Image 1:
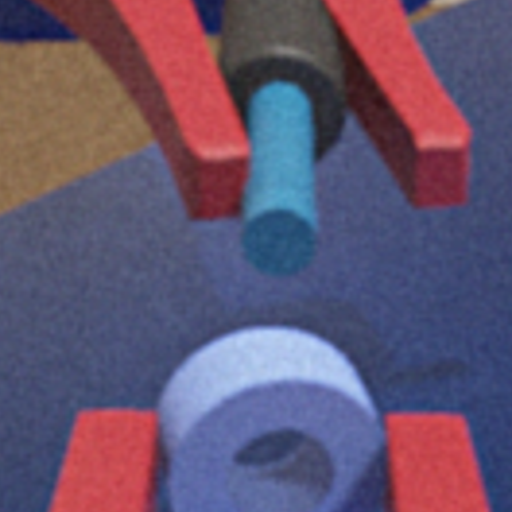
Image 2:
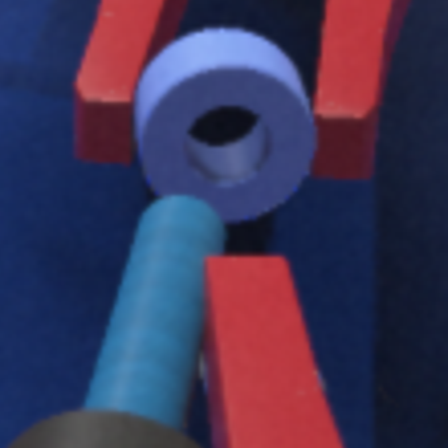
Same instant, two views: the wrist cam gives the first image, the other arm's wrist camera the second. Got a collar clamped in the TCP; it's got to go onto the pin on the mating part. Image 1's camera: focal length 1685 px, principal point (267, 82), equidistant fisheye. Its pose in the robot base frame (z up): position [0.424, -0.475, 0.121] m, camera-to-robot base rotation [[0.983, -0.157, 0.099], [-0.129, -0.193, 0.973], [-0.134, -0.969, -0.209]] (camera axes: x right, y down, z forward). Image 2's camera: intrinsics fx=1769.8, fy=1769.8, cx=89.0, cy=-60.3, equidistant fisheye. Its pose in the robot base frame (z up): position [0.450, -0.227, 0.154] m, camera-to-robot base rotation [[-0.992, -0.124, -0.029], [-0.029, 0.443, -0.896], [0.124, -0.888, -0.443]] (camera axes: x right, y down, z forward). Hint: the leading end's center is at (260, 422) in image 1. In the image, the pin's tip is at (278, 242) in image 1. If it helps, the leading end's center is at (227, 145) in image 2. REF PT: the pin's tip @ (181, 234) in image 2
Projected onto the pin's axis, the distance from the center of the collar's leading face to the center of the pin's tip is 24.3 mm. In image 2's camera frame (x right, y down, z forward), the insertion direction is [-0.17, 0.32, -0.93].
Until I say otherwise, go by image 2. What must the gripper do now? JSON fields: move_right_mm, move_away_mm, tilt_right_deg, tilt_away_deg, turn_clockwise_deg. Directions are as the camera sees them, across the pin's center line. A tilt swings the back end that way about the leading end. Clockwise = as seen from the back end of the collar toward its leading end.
{"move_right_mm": -2.0, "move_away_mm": -3.7, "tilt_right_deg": 11, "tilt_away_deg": -2, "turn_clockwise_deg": 0}
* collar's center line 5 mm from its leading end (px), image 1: (272, 456)
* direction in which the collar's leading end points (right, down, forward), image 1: [-0.19, -0.31, 0.93]
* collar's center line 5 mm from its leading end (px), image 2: (222, 121)
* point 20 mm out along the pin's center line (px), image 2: (209, 124)
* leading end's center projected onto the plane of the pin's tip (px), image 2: (197, 281)
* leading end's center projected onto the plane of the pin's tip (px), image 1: (263, 284)
